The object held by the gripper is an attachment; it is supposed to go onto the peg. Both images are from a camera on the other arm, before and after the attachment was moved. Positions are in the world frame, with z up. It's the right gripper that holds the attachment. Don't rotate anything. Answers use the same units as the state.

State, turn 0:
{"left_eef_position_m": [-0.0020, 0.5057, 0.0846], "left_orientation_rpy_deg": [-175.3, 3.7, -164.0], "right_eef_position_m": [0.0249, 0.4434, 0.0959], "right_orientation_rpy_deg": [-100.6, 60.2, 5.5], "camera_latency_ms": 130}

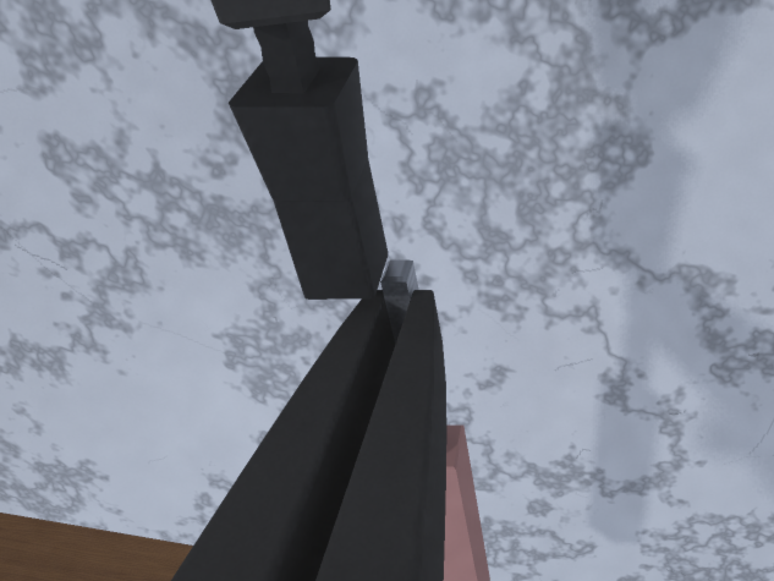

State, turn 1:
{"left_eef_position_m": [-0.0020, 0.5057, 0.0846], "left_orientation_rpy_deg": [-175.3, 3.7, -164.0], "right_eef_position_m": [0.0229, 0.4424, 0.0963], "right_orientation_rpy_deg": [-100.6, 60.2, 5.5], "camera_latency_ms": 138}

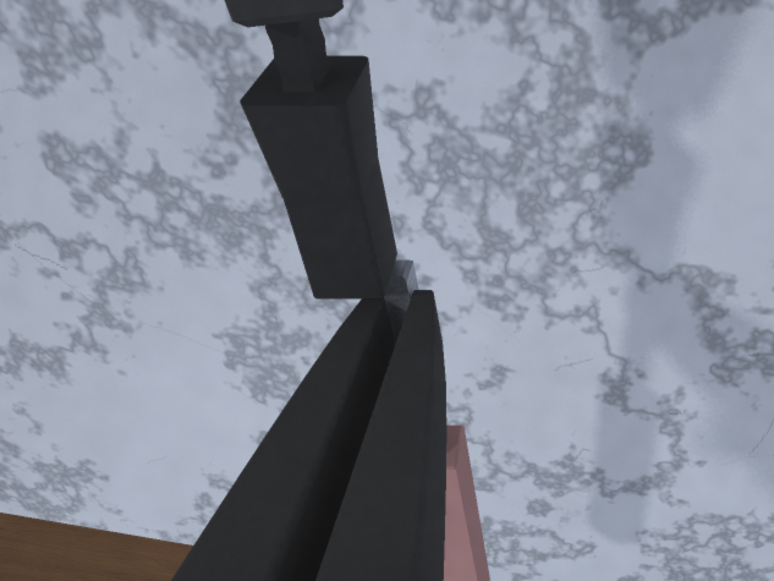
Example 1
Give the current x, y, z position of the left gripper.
[-0.0020, 0.5057, 0.0846]
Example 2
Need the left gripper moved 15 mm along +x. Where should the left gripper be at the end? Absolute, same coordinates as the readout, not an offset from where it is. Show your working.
Now at [-0.0020, 0.5057, 0.0846]
Move by [0.0150, 0.0000, 0.0000]
x: -0.0020 + 0.0150 = 0.0130
y: 0.5057 + 0.0000 = 0.5057
z: 0.0846 + 0.0000 = 0.0846
Final answer: [0.0130, 0.5057, 0.0846]
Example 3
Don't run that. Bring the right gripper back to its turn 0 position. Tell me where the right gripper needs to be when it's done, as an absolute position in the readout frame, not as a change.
[0.0249, 0.4434, 0.0959]
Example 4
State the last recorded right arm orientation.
[-100.6, 60.2, 5.5]
